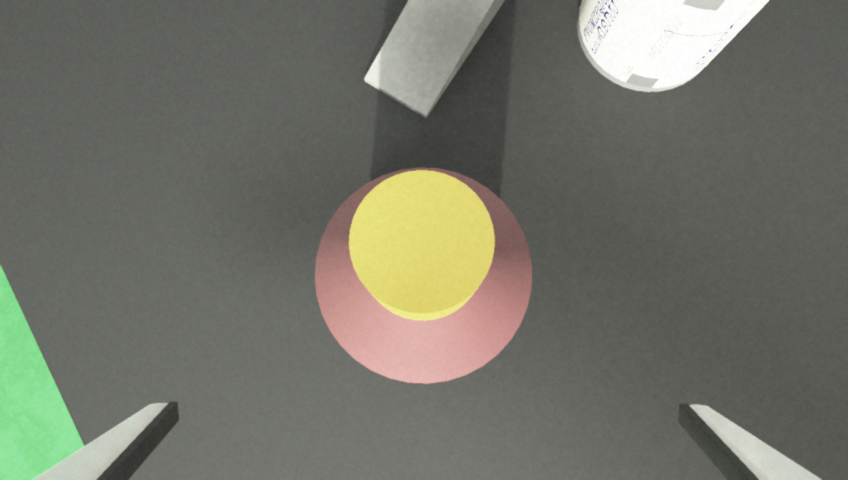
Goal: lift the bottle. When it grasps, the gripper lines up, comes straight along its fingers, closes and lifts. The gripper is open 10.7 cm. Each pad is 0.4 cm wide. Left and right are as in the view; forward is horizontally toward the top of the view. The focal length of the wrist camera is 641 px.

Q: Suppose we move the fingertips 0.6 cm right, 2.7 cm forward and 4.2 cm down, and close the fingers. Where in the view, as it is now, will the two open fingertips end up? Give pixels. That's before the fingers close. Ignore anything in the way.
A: [261, 302] and [634, 303]

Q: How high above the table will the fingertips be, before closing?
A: 9.9 cm

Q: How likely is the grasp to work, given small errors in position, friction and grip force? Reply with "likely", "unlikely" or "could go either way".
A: likely
